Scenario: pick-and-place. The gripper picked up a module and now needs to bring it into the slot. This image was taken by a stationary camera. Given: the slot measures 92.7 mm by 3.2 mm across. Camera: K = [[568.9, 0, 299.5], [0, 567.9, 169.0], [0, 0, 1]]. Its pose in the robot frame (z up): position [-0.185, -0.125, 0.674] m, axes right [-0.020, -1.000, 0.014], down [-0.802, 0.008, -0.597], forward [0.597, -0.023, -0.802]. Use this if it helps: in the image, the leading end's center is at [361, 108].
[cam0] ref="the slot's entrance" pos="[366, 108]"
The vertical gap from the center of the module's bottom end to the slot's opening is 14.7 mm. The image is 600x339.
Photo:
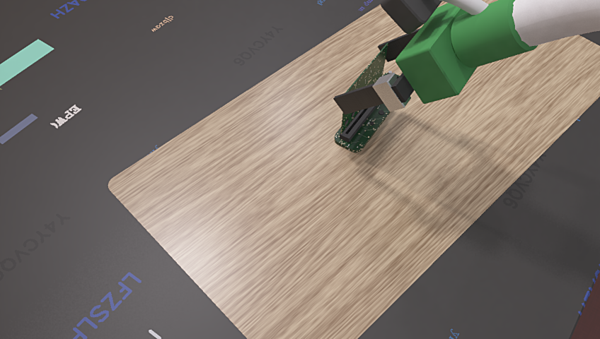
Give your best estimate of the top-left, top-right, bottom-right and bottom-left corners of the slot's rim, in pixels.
[383, 85], [385, 86], [347, 133], [345, 132]
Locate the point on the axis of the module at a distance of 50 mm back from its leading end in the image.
[366, 76]
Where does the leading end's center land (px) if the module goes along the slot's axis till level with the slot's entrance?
[360, 117]
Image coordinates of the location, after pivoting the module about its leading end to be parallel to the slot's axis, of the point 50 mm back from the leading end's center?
[365, 76]
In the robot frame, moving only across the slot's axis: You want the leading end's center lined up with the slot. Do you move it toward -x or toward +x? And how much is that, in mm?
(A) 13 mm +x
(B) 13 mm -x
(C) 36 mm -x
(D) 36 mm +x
A
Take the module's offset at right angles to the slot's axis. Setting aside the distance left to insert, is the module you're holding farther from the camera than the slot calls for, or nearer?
Nearer
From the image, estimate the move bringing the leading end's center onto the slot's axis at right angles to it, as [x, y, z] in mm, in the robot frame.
[13.1, -8.3, 0.0]
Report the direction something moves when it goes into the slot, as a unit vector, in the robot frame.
[0.00, 0.00, -1.00]
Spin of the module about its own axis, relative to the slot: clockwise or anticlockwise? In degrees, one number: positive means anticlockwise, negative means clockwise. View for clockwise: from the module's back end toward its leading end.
0
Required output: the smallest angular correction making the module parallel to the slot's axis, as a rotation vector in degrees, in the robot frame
[0, 0, 0]
